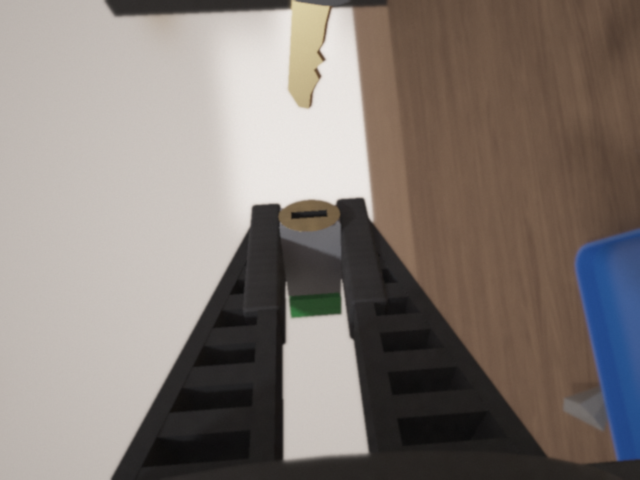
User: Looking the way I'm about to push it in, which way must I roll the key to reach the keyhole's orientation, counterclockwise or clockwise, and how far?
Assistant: Counterclockwise, 19.8°.

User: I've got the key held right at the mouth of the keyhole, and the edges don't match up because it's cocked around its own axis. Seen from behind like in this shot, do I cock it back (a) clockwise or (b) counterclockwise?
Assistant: b

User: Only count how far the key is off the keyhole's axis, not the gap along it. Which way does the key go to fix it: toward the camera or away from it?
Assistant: Toward the camera, 9 mm.

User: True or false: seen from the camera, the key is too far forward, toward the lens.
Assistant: False

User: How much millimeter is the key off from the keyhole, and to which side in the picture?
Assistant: 1 mm to the right

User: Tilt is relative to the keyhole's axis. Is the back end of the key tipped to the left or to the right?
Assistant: right

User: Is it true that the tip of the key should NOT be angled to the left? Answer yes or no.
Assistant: yes
